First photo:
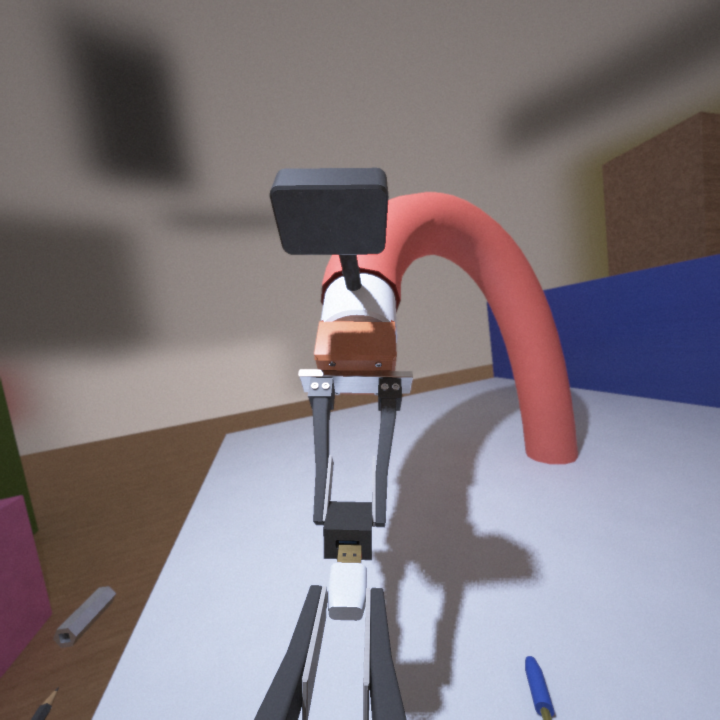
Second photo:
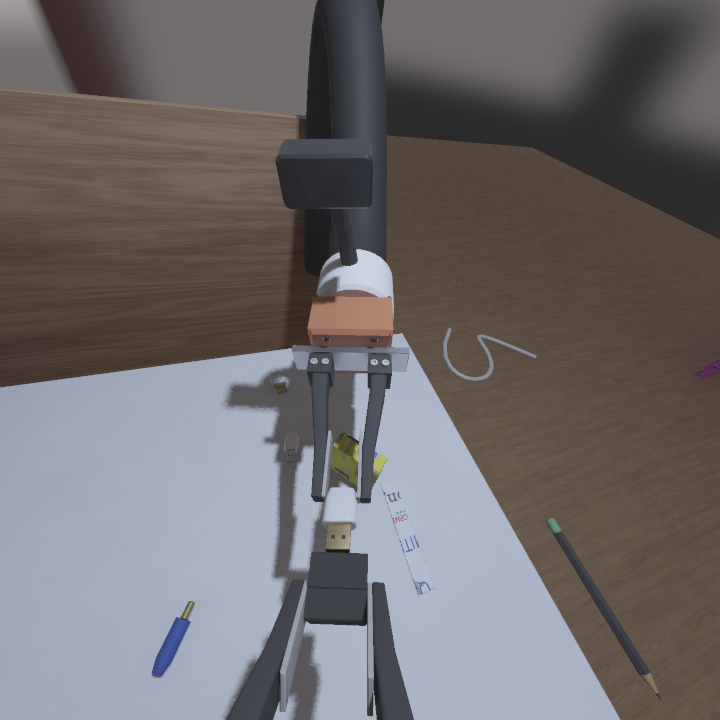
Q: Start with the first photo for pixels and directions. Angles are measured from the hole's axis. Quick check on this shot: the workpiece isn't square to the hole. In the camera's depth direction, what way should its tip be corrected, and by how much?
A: Away from the camera, 9°

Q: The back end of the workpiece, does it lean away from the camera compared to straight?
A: Yes

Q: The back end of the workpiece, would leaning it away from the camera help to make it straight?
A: No

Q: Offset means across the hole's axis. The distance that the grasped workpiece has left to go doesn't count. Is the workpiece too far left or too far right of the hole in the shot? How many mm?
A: Right, 1.6 mm

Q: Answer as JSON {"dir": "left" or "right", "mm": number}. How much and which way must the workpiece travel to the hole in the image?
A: {"dir": "left", "mm": 1.6}

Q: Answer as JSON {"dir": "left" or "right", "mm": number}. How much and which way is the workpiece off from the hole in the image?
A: {"dir": "right", "mm": 1.6}
